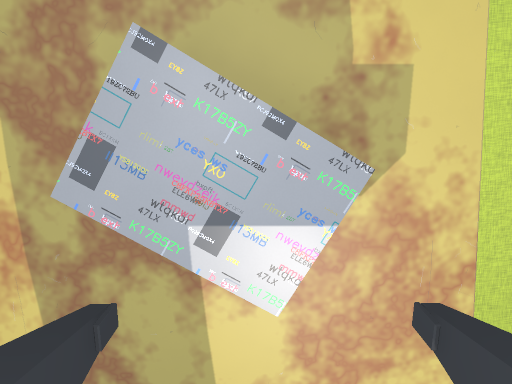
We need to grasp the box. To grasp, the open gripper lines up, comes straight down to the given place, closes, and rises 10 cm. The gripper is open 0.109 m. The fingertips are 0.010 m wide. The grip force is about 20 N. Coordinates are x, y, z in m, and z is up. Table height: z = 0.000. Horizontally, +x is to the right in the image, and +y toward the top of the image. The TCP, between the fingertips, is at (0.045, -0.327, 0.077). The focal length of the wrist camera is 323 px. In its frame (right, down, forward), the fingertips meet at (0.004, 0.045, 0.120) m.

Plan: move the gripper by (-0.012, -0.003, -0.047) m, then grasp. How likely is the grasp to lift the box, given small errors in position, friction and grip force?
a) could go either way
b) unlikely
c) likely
b

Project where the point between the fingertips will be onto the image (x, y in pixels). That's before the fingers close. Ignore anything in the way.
(239, 268)

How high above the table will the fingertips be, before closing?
0.030 m

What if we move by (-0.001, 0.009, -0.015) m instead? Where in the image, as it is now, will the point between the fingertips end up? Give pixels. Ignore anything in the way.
(262, 272)

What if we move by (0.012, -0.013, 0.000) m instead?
(297, 344)
